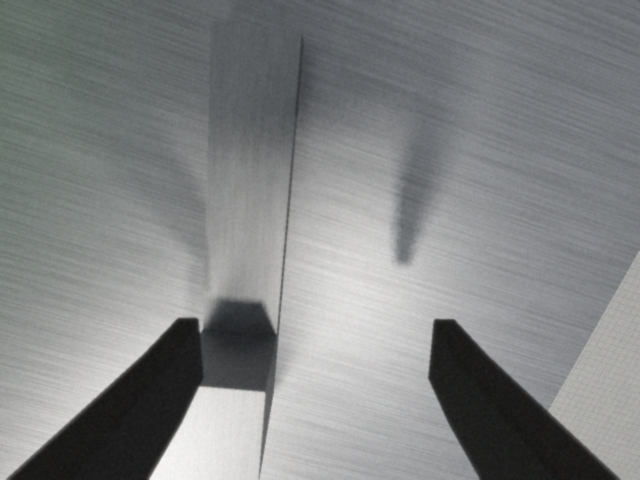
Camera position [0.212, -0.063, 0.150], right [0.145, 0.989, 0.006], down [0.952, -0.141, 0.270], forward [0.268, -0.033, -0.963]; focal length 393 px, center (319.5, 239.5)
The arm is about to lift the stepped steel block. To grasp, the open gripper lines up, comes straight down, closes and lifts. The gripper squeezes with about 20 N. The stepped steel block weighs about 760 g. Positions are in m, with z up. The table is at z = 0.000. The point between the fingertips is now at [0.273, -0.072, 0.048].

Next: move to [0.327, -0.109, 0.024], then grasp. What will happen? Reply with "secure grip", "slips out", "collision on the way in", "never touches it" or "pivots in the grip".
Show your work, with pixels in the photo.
Open fingertips: [159, 449] and [330, 450]
Their height above the table: 0.024 m
Way in: clear.
The fingers overlap it by 0.026 m from their tips.
They meet a corner or a slope.
That's too steep for friction to hold.
Answer: slips out

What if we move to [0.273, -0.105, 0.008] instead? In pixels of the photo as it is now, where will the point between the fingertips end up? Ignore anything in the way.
[234, 306]

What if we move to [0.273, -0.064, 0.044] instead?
[342, 338]

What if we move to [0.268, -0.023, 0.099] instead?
[614, 454]

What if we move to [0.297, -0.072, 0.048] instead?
[327, 416]

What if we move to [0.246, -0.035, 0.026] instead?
[417, 225]

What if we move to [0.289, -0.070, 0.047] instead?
[331, 392]
